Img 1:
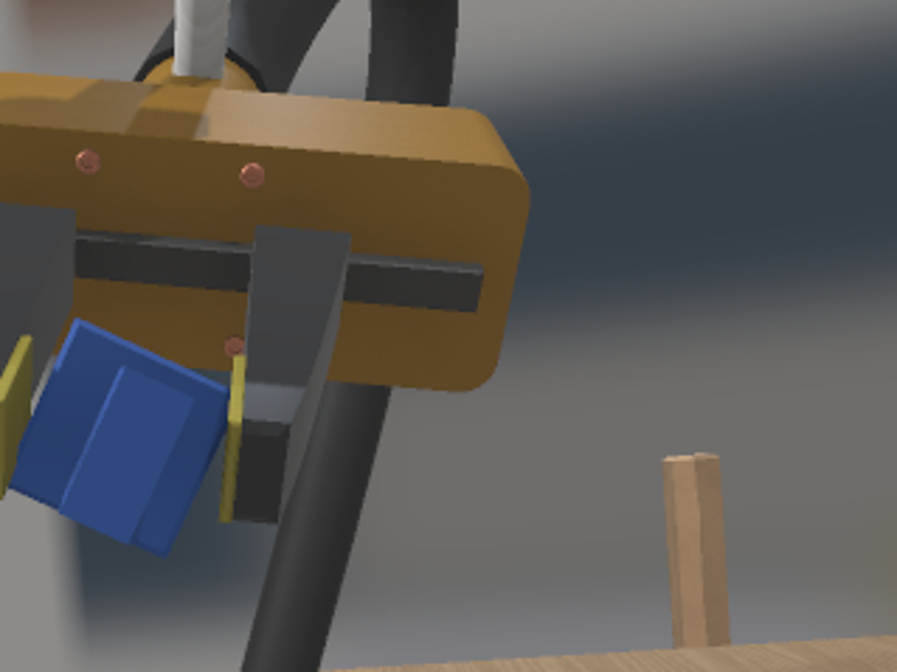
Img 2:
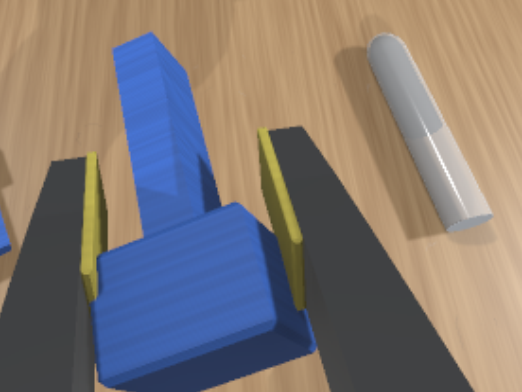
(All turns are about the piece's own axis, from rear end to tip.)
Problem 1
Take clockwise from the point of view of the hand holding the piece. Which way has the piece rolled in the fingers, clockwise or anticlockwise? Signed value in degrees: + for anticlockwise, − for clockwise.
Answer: 20
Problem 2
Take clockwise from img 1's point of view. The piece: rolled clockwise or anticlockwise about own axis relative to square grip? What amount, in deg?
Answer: 20 deg clockwise
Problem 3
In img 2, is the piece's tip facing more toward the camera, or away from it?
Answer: away
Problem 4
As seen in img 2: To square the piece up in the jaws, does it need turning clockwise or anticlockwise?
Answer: clockwise
